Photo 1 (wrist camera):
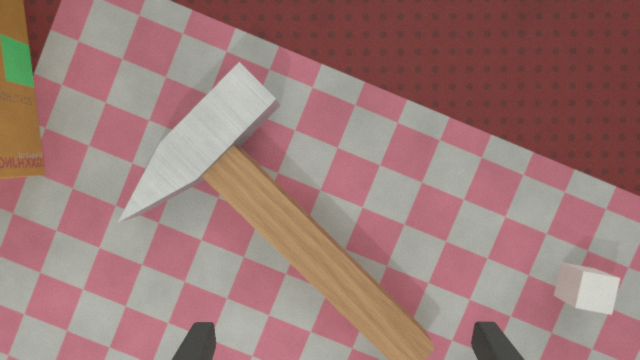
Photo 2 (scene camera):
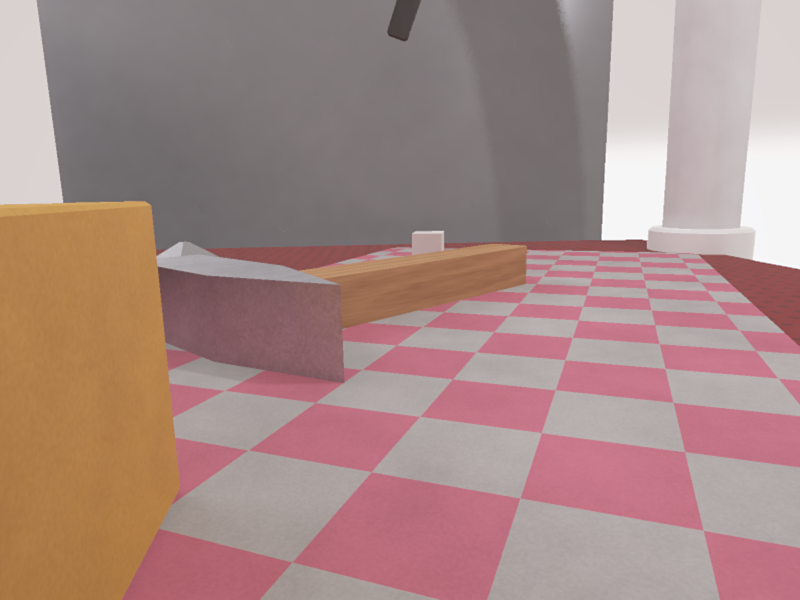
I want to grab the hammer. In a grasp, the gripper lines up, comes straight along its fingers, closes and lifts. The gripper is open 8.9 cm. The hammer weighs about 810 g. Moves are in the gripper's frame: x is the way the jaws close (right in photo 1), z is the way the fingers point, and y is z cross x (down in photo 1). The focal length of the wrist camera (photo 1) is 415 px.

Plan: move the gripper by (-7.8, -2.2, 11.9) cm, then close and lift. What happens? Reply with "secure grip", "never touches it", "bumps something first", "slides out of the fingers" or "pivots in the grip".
never touches it

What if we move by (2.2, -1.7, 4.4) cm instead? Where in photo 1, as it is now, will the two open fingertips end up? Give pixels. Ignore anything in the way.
(287, 227) and (494, 227)

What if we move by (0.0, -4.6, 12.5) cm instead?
(256, 115) and (409, 115)
